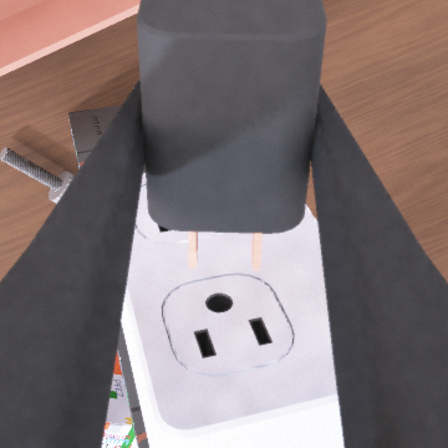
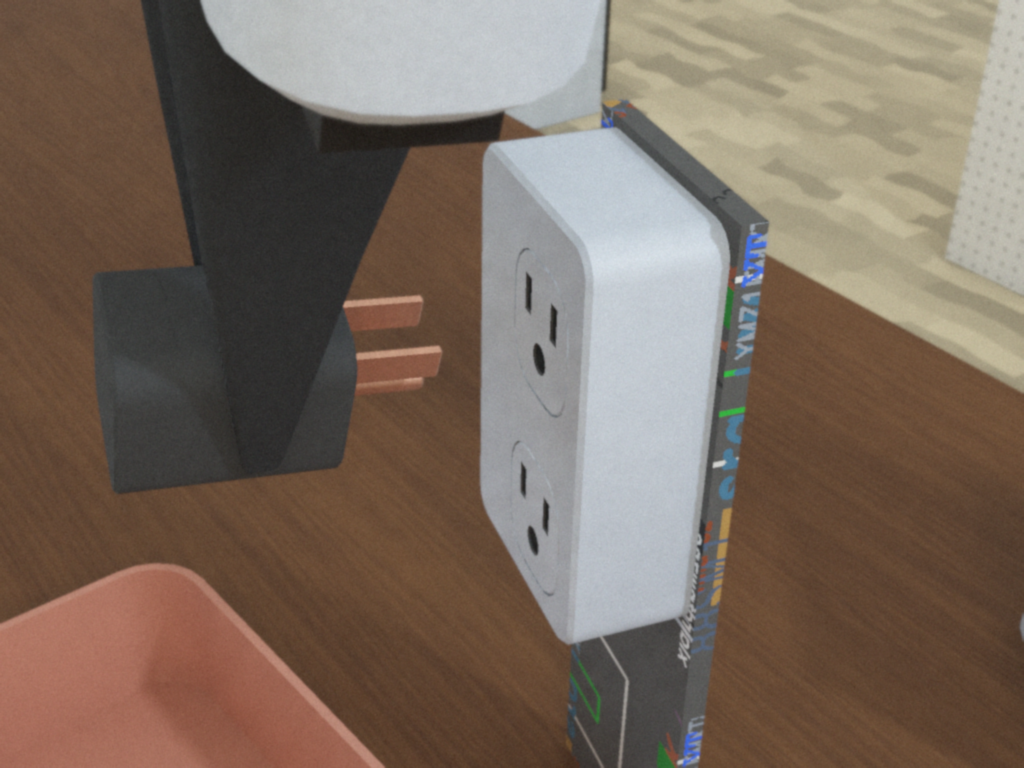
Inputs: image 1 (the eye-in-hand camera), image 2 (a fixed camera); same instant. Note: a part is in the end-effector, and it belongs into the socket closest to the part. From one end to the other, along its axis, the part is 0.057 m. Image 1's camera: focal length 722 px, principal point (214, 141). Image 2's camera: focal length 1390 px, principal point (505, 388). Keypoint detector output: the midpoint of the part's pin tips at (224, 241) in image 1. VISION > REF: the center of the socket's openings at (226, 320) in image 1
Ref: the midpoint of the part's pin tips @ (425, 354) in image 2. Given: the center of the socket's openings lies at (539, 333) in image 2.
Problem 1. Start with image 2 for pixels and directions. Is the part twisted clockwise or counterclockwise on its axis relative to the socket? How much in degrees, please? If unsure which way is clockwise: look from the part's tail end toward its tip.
clockwise, 17°

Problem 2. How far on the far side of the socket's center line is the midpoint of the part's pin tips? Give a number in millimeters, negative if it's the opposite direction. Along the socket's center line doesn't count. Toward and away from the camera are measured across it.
0.0

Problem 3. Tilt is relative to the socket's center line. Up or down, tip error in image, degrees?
Down 4°

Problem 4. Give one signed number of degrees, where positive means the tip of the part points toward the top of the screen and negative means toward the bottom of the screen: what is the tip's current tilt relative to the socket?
-4

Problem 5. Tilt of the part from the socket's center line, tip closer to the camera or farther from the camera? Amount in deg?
farther, 3°

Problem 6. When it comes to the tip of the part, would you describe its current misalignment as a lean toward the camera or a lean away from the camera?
Away
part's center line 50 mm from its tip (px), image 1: (231, 27)
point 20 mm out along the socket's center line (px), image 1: (225, 252)
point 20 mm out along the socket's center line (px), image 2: (438, 350)
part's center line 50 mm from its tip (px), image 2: (146, 380)
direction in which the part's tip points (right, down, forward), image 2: [0.93, -0.10, 0.34]
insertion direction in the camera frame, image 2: [0.94, -0.17, 0.30]
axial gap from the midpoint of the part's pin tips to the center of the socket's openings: 22.6 mm
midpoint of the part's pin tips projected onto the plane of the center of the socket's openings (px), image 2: (540, 334)
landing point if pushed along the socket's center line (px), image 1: (225, 319)

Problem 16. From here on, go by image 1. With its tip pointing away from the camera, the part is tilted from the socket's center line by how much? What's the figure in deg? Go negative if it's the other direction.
5

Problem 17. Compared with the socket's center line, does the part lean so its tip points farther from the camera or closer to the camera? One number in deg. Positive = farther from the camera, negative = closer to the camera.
5
